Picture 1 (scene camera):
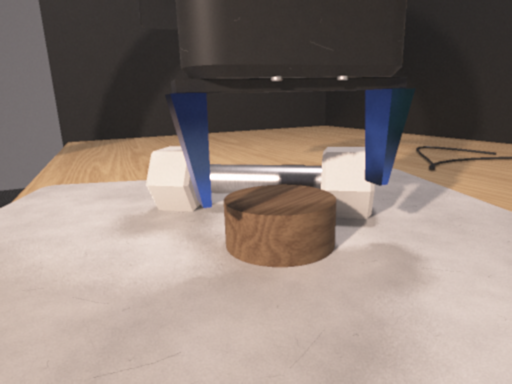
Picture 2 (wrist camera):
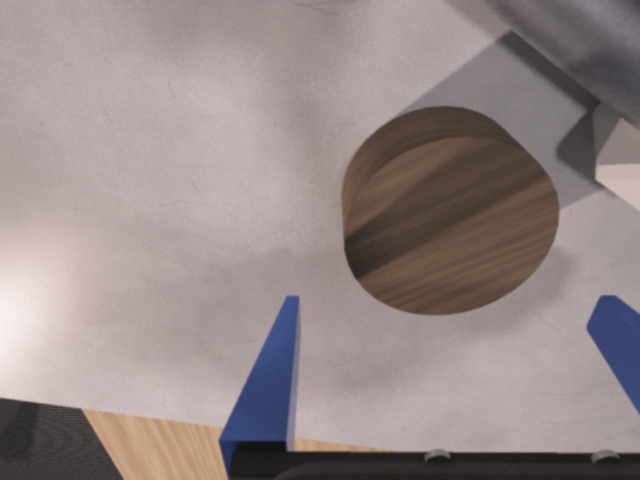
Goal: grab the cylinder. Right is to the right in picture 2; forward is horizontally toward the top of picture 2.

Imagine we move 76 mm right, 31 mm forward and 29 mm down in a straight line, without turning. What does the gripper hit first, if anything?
The cylinder
